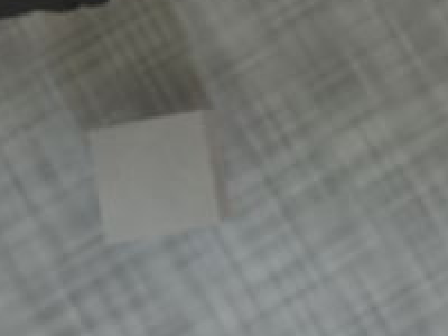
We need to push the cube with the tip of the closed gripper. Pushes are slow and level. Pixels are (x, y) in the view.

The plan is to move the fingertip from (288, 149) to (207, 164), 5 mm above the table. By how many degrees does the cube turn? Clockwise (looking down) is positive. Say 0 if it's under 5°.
0

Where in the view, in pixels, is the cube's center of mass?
(163, 173)

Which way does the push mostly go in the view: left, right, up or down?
left
